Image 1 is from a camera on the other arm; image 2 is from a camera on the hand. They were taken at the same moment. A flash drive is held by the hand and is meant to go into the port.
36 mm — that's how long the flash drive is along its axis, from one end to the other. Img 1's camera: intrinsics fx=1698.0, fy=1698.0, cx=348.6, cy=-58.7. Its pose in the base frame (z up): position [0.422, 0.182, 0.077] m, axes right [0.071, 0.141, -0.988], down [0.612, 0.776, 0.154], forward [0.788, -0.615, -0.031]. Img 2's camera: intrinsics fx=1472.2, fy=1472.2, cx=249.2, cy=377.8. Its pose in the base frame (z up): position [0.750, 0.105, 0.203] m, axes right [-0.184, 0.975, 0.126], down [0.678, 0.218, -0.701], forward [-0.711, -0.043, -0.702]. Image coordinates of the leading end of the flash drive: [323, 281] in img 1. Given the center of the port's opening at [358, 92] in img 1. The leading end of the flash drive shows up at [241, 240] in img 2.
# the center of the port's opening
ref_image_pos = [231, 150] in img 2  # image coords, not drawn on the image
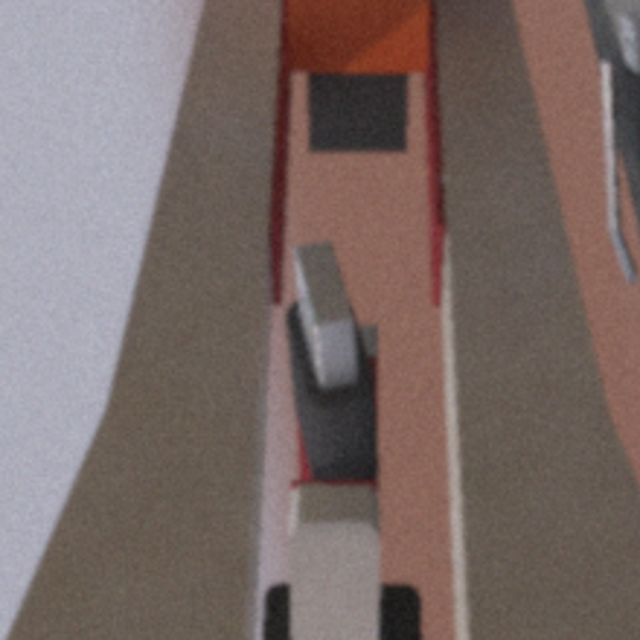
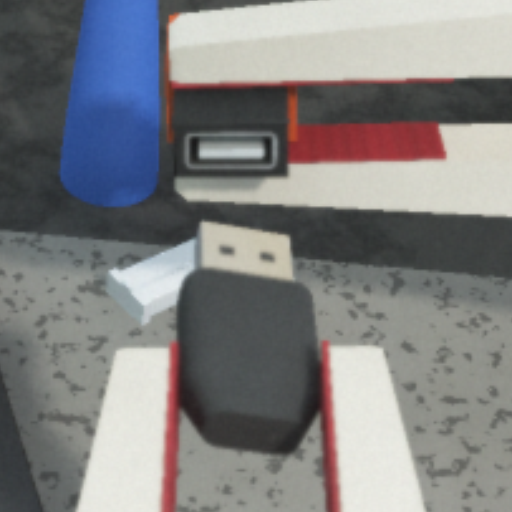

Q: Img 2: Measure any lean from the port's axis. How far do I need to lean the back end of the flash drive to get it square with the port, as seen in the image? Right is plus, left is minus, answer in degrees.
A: -2°
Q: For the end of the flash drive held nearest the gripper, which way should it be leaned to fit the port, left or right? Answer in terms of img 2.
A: left
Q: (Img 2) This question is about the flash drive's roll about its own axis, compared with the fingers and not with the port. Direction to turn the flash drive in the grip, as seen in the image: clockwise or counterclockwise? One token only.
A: counterclockwise
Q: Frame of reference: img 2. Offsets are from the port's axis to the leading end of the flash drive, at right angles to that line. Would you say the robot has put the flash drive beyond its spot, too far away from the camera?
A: No
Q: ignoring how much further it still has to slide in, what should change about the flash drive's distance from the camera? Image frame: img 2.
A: make it farther
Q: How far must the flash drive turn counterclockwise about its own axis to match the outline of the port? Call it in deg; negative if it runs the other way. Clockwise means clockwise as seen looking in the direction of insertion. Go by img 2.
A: 14
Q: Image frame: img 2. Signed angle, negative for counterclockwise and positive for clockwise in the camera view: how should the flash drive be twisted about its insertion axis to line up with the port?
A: -14°
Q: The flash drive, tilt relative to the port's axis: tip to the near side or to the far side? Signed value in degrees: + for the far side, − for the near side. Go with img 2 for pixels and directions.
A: -2
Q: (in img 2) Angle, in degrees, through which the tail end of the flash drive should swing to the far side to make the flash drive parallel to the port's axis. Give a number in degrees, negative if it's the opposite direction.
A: -2
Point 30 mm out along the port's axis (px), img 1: [357, 272]
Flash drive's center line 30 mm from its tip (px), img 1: [336, 435]
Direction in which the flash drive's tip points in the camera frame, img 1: [-0.04, -0.77, -0.63]
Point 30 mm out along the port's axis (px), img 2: [230, 267]
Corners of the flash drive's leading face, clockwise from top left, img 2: [200, 219], [289, 234], [281, 261], [193, 246]
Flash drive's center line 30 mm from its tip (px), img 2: [250, 395]
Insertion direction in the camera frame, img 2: [-0.01, -0.64, 0.77]
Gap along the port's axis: 30 mm
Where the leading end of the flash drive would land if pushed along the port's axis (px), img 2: [241, 127]
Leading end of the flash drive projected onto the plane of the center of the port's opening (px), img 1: [319, 103]
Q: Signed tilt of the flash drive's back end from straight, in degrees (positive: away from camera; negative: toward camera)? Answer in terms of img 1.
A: -2°
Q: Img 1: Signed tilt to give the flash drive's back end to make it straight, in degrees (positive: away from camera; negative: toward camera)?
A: +2°
